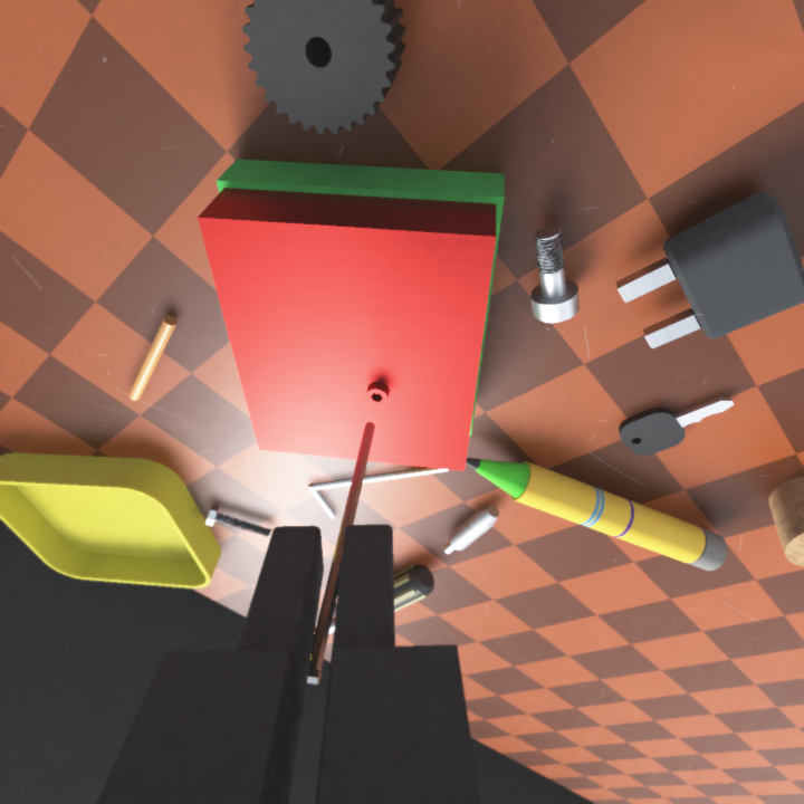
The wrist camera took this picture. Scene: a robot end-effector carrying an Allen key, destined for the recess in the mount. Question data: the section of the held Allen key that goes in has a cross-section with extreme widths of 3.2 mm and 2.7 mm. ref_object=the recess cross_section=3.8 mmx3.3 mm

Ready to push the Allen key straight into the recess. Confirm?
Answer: Yes. It's lined up and straight, so push it straight in.
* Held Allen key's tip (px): [370, 424]
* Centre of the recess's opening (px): [376, 397]
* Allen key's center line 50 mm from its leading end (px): [336, 572]
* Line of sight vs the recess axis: 44°
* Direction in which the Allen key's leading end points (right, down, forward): [0.12, -0.68, 0.72]
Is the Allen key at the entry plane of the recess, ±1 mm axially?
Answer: No
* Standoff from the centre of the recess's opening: 12 mm
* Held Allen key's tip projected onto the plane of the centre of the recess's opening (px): [376, 398]
